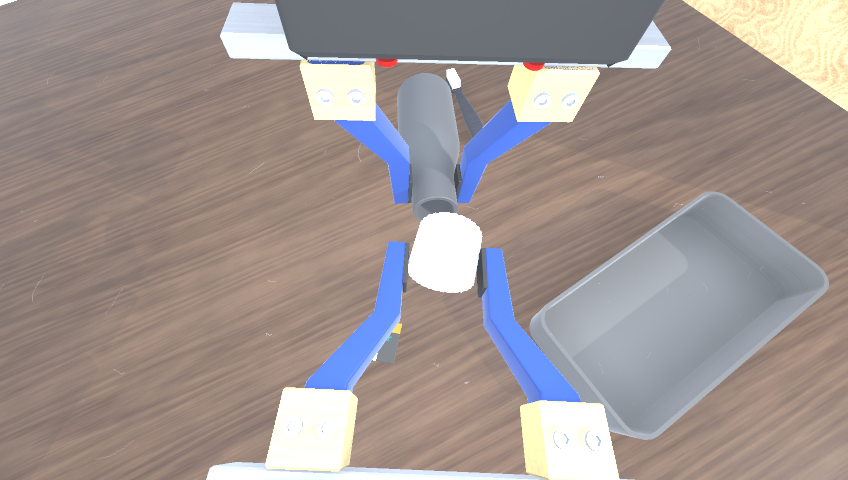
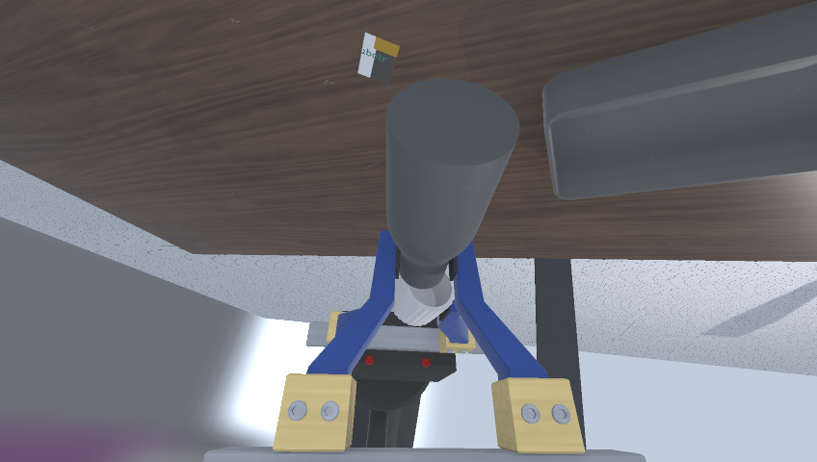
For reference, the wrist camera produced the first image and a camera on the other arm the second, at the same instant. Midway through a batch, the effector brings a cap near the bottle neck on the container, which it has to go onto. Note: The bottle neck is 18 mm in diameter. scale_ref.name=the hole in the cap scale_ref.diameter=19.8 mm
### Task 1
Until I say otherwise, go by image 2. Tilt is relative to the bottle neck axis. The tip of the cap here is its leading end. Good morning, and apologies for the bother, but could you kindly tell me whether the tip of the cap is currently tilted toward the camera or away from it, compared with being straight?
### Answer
Away
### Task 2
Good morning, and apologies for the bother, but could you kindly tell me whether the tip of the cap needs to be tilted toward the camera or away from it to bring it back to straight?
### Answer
Toward
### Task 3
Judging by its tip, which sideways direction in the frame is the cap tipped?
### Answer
Right
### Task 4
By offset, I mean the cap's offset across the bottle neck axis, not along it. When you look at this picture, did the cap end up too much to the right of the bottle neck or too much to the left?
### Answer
right
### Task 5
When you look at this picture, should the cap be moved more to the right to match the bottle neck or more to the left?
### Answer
left
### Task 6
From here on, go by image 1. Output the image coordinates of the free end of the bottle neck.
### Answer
(435, 211)
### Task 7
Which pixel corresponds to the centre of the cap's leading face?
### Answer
(450, 232)
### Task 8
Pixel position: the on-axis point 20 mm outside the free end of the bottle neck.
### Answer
(439, 255)
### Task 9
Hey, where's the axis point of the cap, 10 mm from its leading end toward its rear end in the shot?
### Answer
(445, 254)
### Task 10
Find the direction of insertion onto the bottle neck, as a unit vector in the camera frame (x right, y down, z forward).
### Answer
[-0.06, -0.86, 0.51]
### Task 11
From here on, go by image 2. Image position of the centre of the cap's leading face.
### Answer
(430, 284)
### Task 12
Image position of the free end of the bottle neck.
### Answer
(421, 267)
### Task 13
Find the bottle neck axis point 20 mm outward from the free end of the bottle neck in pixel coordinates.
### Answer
(417, 287)
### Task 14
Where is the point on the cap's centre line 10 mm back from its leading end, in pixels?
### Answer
(421, 293)
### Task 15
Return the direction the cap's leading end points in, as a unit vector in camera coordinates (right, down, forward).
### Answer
[0.35, -0.53, -0.77]
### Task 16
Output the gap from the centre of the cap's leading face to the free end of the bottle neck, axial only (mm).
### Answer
11.3
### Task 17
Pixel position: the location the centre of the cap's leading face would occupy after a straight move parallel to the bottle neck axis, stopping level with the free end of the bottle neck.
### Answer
(433, 272)
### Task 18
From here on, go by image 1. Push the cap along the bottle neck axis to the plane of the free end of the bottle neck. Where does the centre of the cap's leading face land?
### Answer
(447, 208)
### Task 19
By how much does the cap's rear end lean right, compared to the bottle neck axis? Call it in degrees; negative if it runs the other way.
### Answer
-17
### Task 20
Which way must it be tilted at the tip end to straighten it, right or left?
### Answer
left
